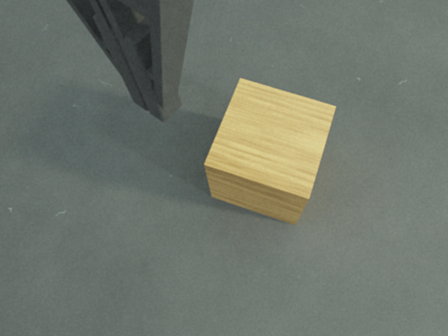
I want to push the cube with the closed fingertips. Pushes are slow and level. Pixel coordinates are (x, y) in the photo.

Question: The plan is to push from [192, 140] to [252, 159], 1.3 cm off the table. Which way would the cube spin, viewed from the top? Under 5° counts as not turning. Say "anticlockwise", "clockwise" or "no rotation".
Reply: no rotation

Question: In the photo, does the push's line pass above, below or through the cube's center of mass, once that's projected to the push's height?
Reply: Through it
